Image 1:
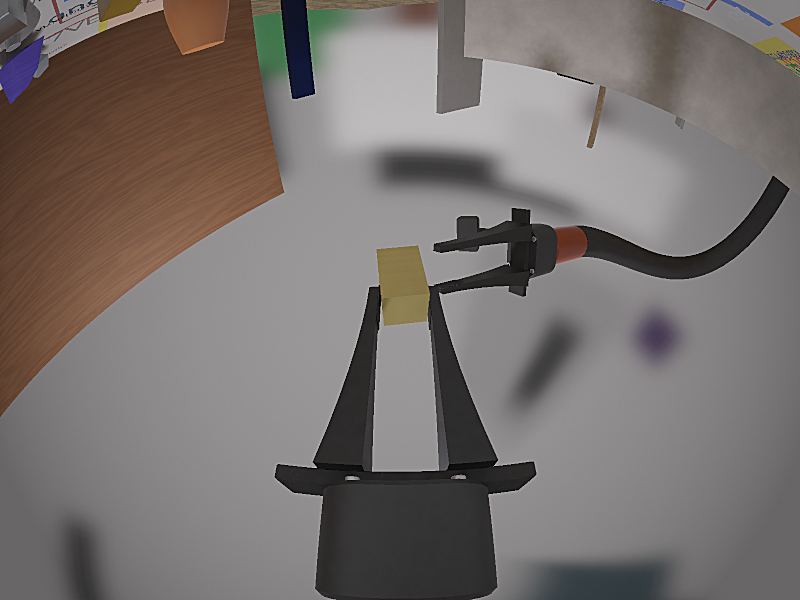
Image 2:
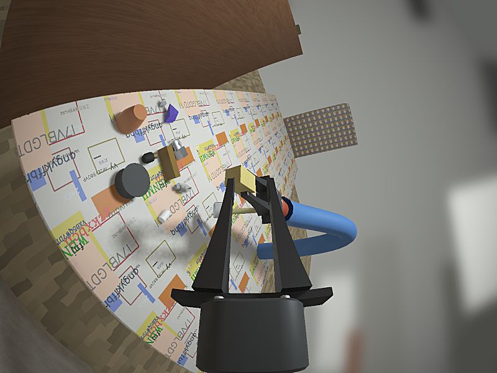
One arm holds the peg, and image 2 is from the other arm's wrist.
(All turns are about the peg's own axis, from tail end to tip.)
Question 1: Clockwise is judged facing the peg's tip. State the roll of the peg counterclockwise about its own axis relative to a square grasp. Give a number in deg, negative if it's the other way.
1
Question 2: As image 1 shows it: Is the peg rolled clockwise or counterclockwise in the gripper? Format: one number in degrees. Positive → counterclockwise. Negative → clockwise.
-1
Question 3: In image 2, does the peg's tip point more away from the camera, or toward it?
toward
